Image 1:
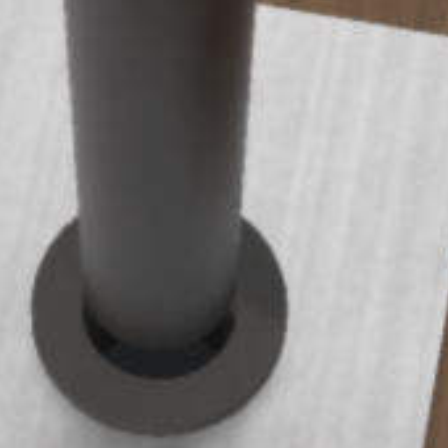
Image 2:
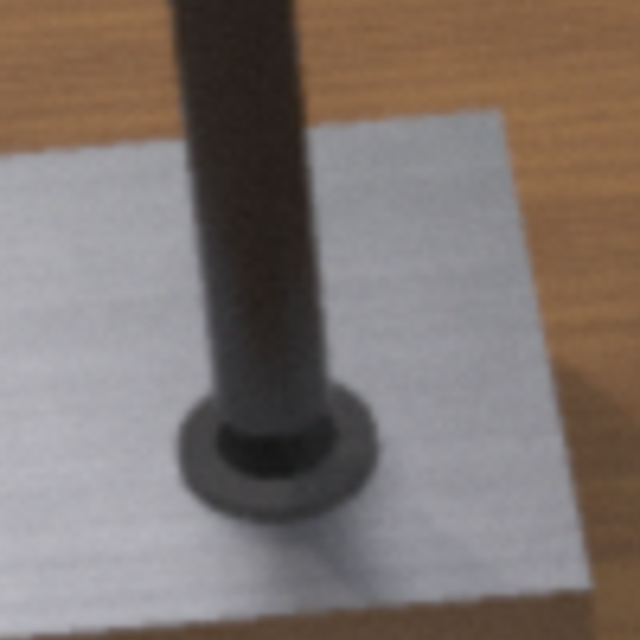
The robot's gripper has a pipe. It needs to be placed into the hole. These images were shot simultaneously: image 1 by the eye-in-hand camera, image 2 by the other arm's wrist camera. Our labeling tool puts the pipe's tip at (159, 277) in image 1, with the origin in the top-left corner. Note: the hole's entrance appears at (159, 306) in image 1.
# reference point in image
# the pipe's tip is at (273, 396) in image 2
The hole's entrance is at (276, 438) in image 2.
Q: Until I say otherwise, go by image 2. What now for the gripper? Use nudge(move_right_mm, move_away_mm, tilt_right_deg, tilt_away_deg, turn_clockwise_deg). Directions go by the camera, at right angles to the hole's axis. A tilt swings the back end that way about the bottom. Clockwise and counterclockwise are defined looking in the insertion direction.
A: nudge(-0.1, 0.0, 0, 0, 0)

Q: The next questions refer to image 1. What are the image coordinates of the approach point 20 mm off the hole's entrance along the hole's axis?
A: (158, 201)

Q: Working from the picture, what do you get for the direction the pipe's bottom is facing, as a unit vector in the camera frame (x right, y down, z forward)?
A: [0.00, 0.26, 0.97]

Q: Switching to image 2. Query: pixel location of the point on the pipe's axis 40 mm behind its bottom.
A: (239, 74)

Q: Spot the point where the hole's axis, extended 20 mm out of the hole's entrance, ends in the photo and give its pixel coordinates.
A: (260, 284)

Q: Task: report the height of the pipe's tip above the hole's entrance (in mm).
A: 6 mm

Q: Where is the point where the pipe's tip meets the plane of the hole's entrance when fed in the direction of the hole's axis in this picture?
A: (277, 438)

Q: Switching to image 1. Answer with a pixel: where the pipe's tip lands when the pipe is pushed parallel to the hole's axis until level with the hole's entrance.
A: (159, 305)

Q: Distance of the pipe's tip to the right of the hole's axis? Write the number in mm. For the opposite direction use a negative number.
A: 0
